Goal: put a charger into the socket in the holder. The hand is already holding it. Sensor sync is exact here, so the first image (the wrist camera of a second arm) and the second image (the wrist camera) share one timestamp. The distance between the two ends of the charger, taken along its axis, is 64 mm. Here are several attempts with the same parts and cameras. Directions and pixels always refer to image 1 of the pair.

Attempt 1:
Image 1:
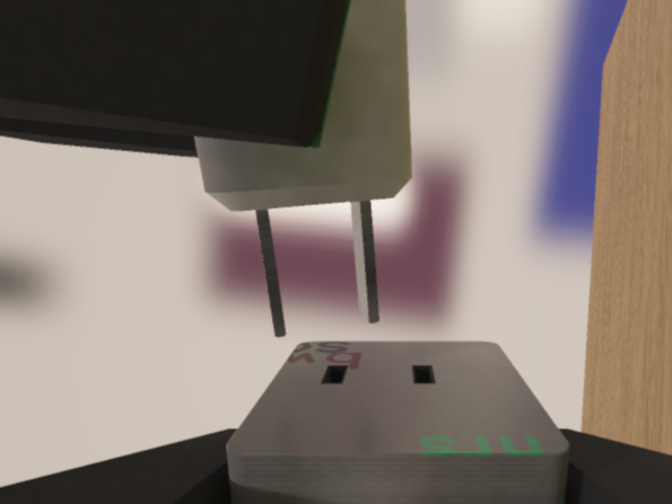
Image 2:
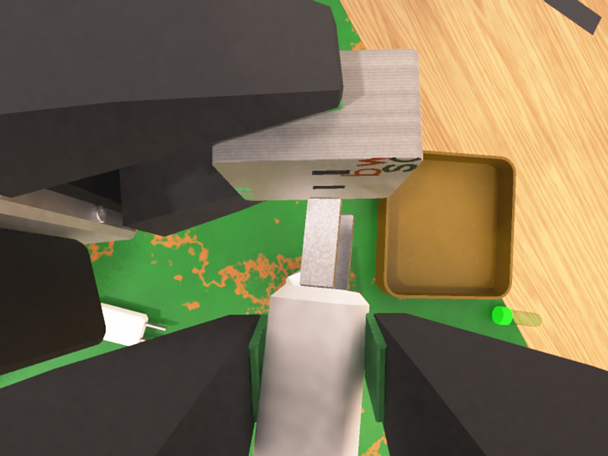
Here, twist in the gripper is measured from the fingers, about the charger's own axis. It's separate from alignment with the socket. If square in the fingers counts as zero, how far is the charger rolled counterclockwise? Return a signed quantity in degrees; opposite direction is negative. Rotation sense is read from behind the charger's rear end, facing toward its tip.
16.3

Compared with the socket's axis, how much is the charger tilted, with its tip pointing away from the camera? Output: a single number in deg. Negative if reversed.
6.1

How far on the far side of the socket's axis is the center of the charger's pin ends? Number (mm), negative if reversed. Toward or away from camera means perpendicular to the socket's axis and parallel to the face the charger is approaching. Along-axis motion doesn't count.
1

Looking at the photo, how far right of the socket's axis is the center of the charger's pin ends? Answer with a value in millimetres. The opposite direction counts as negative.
-7

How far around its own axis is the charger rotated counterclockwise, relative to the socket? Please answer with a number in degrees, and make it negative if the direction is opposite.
16.4

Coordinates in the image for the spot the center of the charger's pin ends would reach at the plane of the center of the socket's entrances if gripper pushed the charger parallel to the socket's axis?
(327, 373)

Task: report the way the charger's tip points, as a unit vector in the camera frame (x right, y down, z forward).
[0.05, 0.93, 0.36]

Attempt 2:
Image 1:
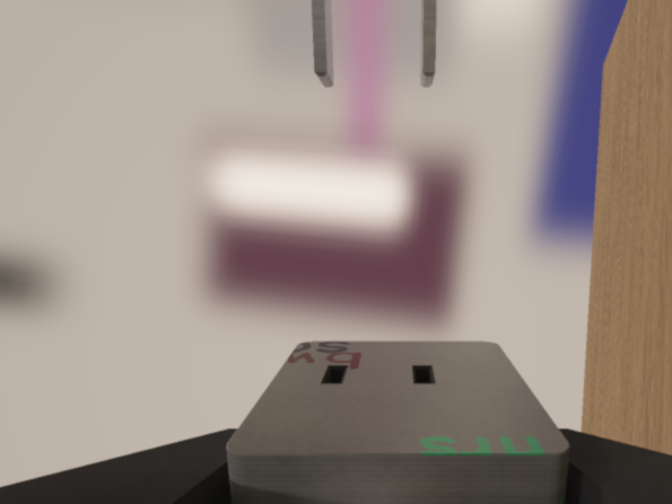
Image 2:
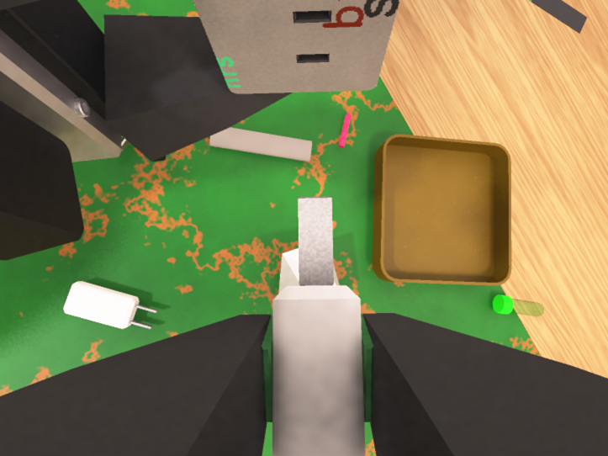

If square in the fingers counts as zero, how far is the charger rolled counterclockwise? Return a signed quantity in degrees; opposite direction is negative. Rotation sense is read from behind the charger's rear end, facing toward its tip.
0.0

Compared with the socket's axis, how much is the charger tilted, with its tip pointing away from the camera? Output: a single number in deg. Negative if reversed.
0.0

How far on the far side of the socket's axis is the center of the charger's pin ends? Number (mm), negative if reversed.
0

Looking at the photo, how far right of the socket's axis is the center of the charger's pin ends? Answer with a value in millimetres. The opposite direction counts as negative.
0

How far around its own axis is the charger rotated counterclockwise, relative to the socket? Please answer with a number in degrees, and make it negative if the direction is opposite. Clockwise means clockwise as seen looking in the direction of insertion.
0.0

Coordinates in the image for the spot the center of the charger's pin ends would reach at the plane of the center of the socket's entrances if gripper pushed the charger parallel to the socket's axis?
(379, 373)

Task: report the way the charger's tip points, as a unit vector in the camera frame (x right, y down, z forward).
[0.00, 0.97, 0.26]
